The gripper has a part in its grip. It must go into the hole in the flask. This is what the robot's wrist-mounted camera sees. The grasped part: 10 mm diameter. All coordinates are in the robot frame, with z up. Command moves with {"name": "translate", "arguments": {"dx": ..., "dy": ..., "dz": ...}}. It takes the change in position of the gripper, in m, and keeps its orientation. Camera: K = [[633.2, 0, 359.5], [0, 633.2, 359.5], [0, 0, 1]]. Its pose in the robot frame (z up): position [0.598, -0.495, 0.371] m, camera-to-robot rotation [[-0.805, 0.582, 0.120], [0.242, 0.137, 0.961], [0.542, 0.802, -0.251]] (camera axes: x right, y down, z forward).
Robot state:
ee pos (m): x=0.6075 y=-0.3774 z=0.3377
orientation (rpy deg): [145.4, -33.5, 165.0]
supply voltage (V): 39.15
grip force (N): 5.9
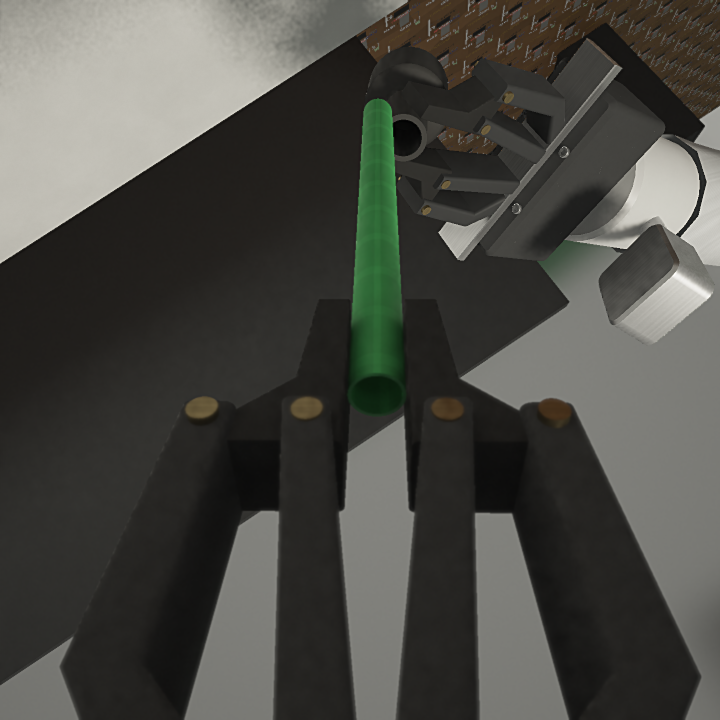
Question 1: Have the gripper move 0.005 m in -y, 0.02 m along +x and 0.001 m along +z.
{"name": "translate", "arguments": {"dx": 0.0200, "dy": -0.0050, "dz": 0.0010}}
